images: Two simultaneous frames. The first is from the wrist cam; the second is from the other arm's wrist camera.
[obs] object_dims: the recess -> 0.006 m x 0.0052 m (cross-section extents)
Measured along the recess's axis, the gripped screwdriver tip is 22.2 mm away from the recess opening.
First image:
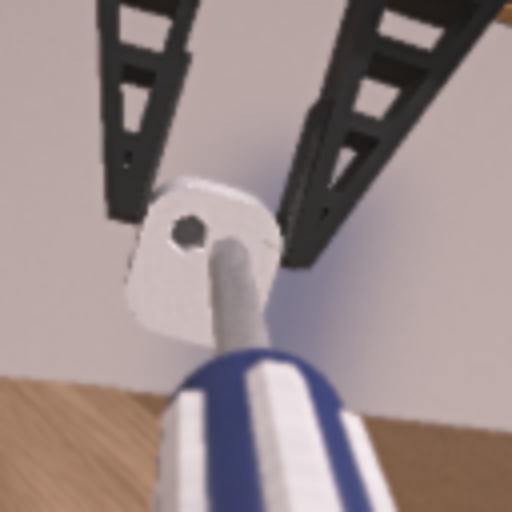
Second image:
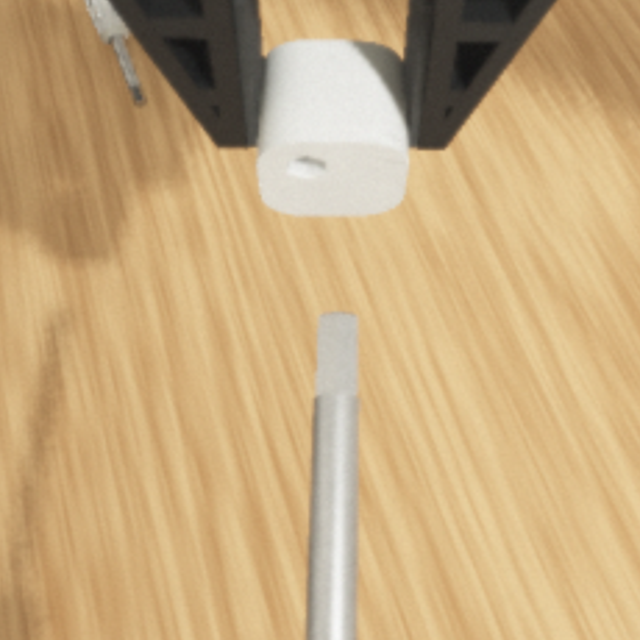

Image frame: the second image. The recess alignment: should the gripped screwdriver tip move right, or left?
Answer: Left

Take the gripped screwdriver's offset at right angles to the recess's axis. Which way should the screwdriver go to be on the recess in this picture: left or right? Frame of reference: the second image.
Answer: left

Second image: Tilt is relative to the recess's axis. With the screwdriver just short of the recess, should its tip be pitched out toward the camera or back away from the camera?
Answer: Back away from the camera

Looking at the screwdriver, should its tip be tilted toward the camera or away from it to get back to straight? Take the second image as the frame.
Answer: away

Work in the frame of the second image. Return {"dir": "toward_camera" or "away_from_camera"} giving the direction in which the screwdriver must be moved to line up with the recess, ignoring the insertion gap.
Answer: {"dir": "away_from_camera"}

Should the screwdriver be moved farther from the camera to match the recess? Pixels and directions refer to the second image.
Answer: Yes

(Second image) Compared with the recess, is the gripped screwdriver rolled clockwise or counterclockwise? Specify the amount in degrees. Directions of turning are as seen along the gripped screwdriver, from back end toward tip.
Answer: 0°
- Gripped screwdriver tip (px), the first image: [228, 255]
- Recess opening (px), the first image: [188, 234]
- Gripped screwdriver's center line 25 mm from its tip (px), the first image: [234, 295]
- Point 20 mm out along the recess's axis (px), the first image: [193, 253]
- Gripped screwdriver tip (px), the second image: [338, 316]
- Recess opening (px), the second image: [306, 167]
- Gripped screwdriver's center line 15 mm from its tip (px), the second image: [335, 442]
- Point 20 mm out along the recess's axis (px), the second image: [303, 304]
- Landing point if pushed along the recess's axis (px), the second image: [338, 162]
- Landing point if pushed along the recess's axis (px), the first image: [219, 233]

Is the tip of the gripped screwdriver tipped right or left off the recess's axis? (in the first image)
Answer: Right
